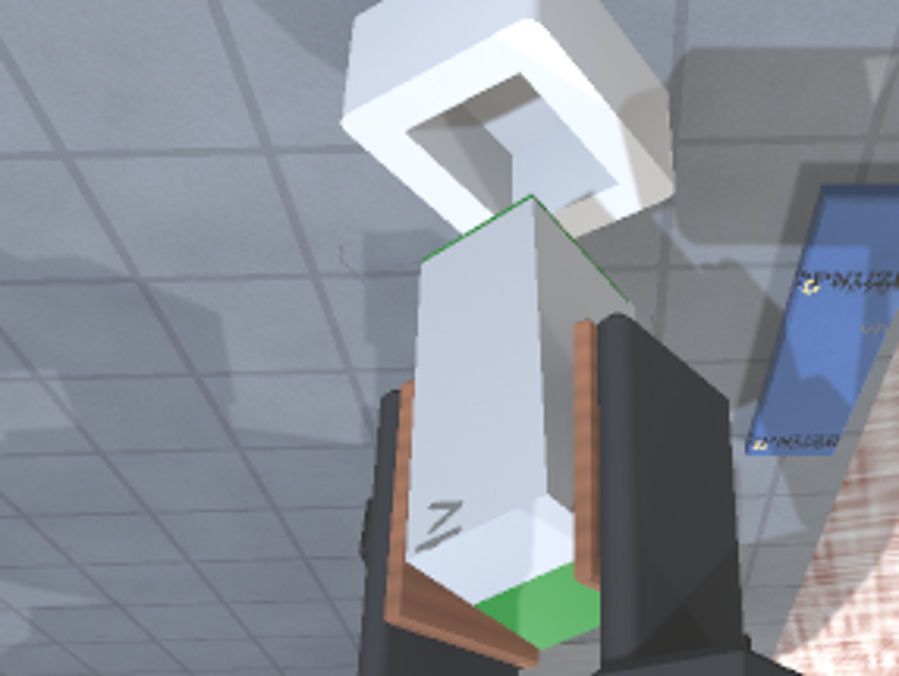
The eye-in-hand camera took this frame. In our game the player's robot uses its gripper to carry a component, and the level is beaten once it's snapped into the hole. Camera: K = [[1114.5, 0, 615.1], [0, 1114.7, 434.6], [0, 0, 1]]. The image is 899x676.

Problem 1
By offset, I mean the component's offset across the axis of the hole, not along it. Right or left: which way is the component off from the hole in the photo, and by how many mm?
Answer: Right, 2 mm
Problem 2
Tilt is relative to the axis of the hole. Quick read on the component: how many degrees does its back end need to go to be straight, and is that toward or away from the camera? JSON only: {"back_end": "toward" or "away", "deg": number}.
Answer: {"back_end": "away", "deg": 11}
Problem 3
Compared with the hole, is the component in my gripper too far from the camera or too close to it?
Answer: It's too close to the camera.
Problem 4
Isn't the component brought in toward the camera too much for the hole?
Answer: Yes
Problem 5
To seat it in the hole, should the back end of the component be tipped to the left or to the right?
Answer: left
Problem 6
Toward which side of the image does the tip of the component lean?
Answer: Left
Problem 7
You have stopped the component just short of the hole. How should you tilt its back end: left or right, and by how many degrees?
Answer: Left, 2°
